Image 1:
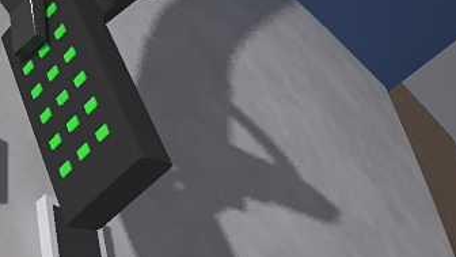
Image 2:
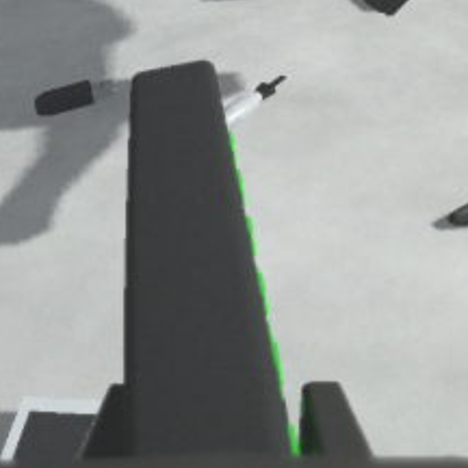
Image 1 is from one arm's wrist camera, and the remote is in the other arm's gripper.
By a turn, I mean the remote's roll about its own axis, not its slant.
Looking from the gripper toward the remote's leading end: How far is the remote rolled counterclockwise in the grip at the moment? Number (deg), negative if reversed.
+8
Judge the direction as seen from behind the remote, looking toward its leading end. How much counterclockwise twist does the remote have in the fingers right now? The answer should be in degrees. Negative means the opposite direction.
+8
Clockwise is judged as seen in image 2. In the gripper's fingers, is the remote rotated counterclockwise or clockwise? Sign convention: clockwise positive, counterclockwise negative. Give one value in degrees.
-8
